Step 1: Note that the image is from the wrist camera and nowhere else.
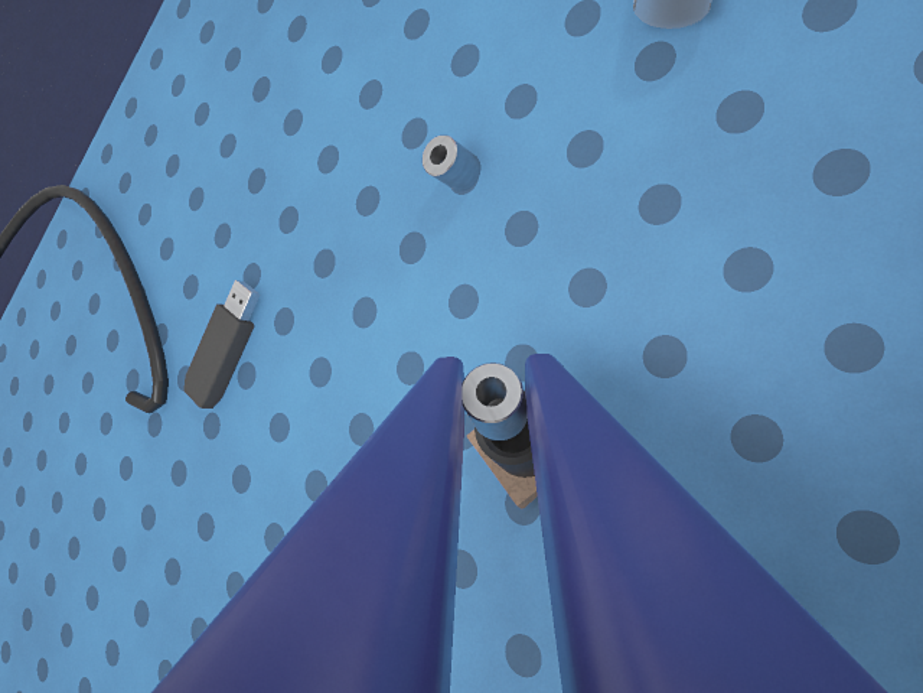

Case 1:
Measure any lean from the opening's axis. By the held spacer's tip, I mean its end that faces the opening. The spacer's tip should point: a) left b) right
b

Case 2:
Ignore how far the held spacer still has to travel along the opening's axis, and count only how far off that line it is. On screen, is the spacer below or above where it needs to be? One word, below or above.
below
